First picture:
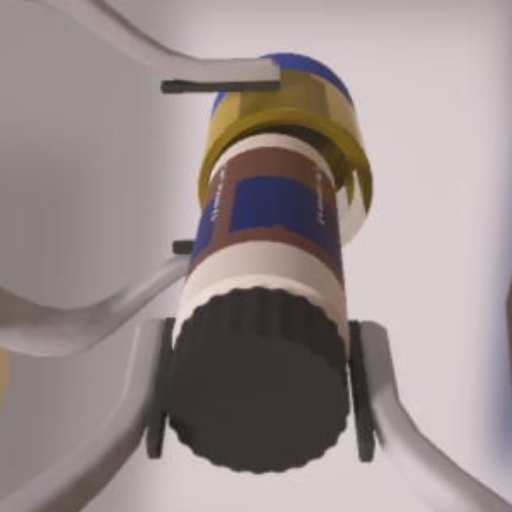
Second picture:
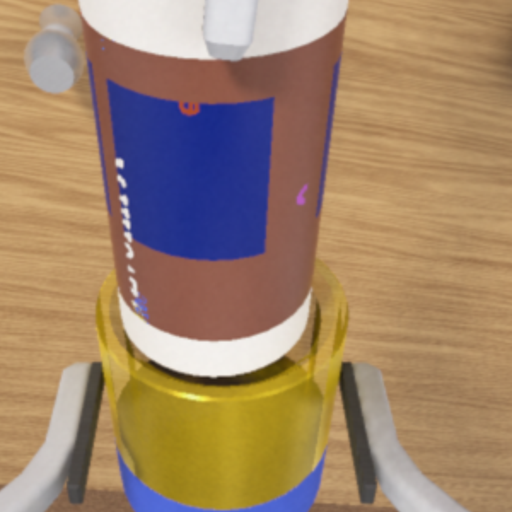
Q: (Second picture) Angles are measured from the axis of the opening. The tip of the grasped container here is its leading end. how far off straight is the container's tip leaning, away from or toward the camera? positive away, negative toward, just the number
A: +2°

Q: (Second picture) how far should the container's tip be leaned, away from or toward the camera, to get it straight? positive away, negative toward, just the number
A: -2°

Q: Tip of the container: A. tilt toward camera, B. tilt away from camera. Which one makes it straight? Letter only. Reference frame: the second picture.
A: A

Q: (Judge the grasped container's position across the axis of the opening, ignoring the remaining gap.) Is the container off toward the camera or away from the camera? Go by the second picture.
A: toward the camera

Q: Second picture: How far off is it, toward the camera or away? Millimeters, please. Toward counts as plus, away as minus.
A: +3.1 mm

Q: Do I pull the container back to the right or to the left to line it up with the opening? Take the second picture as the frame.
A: right

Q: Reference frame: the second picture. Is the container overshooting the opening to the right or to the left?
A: left

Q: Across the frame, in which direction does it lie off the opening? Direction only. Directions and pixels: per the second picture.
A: left
